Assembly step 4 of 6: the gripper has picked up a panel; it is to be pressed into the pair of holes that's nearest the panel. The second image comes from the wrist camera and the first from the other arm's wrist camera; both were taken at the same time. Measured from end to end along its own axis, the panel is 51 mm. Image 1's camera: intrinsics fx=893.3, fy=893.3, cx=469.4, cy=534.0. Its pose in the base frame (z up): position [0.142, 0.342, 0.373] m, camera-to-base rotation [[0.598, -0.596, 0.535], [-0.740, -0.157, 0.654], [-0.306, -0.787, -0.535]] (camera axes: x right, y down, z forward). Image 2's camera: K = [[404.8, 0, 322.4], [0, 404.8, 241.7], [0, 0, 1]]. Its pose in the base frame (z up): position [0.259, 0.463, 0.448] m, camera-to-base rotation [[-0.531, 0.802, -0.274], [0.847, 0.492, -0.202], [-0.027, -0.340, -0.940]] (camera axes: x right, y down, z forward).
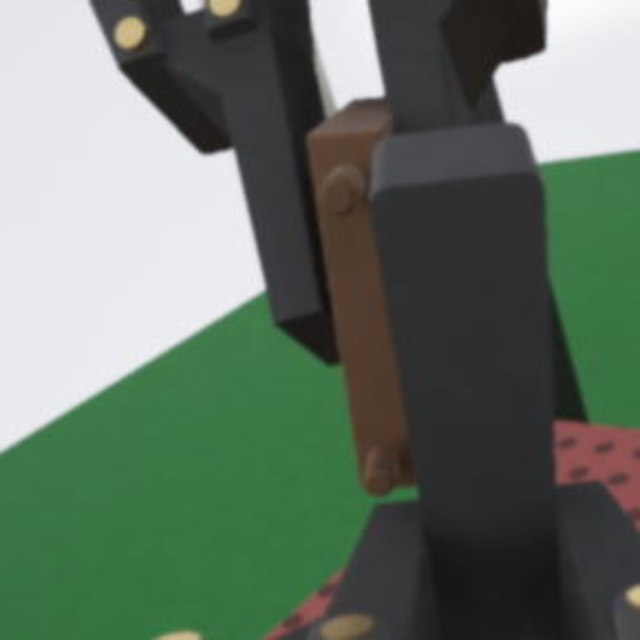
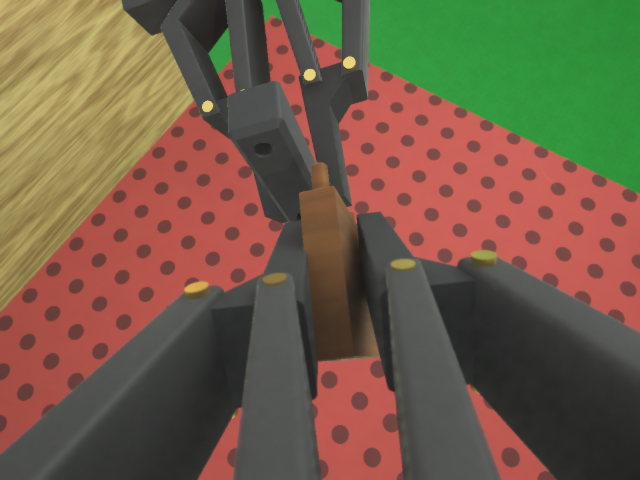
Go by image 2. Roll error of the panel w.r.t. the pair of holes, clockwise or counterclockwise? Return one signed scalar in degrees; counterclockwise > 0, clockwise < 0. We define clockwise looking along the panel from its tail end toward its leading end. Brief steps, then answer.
Across its leading end, its midline runs from (328, 194) to (342, 191)
Matched to the pair of holes, that would run from (328, 193) to (342, 191)
So it's rolled about 1° counterclockwise
Answer: 1

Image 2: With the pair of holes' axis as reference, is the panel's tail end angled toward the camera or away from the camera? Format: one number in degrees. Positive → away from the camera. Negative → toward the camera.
11

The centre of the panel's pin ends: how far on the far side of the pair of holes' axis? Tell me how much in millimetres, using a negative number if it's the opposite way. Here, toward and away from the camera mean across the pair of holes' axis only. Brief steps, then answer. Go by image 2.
Image 2: leading end at (335, 192), pair of holes at (286, 187)
Image 1: leading end at (359, 354), pair of holes at (479, 359)
Let g be the gap along the axis, d the offset away from image 2's camera, and s the offset to the right in image 2
s ≈ 15.3 mm
In image 2 it looks 2.9 mm out along the axis: 0.81 g + 0.59 d - 0.04 s = 2.9
In image 1 it looks 2.5 mm out along the axis: 0.51 g - 0.84 d - 0.17 s = 2.5
Solving: g = 6.1 mm, d = -2.4 mm
Answer: -2.4

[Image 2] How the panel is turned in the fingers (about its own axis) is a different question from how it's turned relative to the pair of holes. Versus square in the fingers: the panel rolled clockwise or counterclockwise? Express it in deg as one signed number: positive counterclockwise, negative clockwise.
11

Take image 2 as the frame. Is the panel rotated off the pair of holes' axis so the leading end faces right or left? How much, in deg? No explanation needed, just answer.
right, 2 degrees

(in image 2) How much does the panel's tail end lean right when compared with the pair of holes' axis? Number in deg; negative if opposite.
-2

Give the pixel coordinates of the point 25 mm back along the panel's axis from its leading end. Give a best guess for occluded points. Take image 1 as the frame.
(381, 296)

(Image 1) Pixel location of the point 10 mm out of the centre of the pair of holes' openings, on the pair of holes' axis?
(474, 320)

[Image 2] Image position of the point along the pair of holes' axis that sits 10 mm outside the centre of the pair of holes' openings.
(288, 213)

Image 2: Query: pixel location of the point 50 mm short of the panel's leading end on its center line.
(354, 356)

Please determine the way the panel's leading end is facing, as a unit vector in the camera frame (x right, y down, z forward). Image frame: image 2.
[-0.10, -0.95, 0.30]

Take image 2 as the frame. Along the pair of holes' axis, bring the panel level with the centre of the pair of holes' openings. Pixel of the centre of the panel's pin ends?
(332, 177)

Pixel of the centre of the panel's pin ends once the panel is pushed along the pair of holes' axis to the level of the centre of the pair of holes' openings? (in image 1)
(357, 378)
